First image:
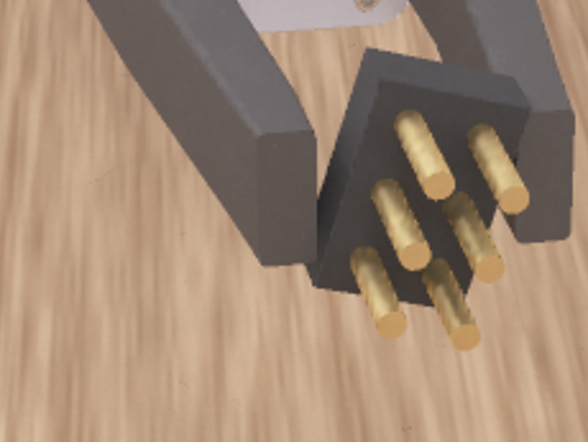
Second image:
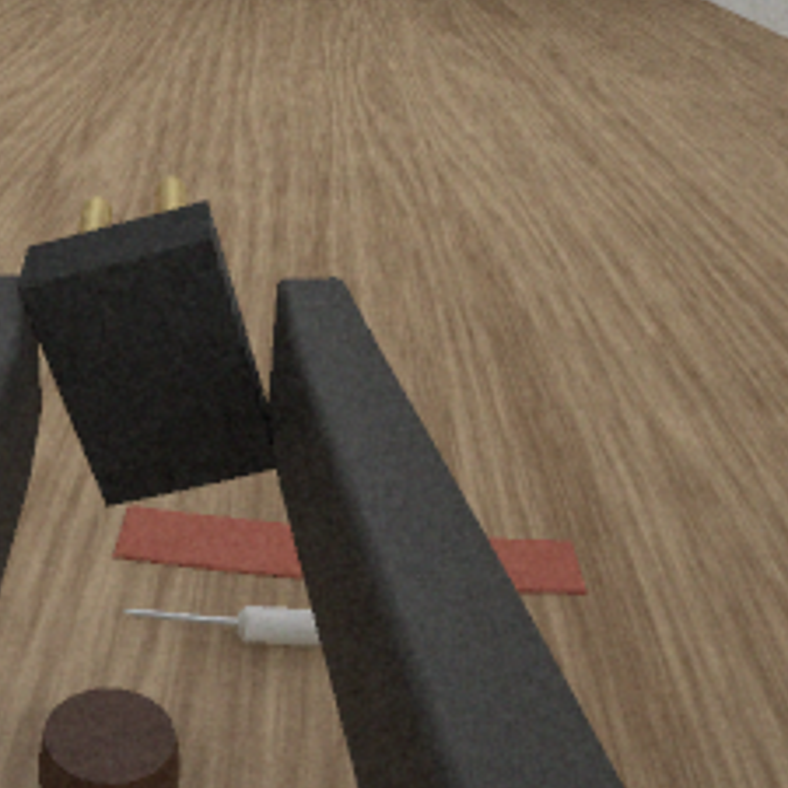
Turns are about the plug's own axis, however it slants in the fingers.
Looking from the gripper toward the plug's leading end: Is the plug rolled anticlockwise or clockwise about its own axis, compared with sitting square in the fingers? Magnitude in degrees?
17° anticlockwise
